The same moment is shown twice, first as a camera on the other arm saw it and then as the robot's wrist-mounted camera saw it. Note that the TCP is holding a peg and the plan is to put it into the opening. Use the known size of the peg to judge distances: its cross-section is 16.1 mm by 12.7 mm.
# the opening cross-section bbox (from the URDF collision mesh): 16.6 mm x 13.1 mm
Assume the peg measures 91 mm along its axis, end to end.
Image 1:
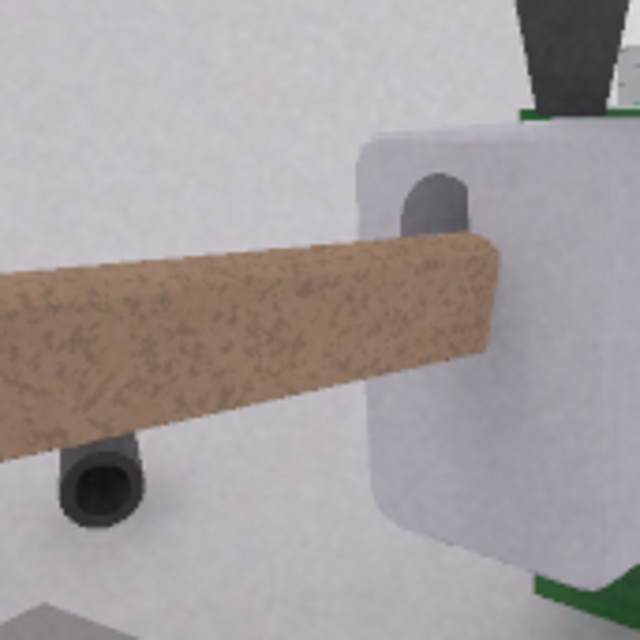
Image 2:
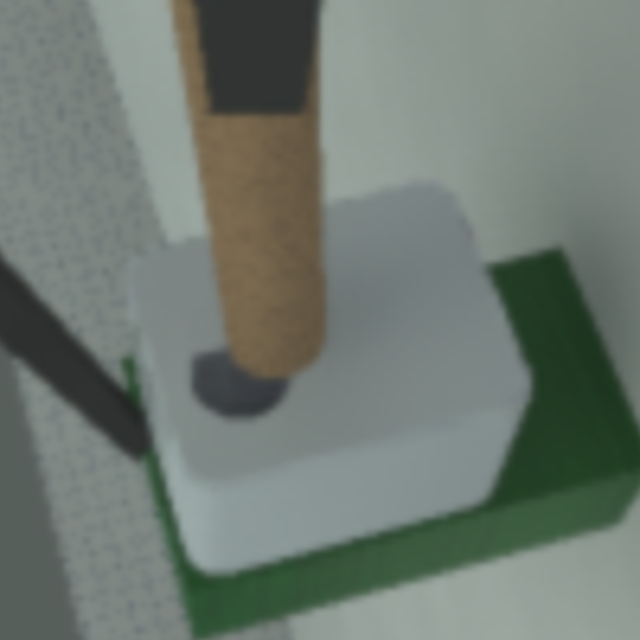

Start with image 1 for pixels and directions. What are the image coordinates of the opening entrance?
(443, 234)

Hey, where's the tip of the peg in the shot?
(468, 293)

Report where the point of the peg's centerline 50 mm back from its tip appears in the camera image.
(101, 350)

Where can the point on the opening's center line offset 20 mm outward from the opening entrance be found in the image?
(326, 256)

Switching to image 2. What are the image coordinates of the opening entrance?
(240, 372)

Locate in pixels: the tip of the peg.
(276, 332)

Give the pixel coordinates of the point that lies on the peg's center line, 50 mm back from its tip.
(259, 164)

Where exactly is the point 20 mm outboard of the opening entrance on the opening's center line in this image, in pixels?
(239, 311)

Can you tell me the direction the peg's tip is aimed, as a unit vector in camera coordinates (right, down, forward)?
[0.06, 0.38, 0.92]

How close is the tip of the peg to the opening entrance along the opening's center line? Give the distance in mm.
1 mm

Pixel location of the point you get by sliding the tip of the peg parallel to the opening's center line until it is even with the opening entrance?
(276, 334)

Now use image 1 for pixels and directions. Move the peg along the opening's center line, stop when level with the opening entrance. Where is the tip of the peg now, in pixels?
(471, 292)

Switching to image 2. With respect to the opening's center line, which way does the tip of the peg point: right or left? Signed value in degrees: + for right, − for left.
+3

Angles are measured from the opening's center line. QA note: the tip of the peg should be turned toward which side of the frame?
Left

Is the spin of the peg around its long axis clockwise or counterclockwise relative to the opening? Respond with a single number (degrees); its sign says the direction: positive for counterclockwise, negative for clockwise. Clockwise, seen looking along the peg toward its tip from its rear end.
-10

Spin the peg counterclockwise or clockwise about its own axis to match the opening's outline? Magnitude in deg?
counterclockwise, 10°

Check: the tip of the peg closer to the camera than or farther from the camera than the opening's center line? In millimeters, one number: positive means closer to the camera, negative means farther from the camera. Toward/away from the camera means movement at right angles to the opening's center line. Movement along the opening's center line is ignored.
-7

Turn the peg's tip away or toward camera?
toward

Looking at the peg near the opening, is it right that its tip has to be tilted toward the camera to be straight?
Yes

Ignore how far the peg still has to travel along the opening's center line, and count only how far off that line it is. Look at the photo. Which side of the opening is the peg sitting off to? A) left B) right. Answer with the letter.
B

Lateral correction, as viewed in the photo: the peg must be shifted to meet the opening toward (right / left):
Left
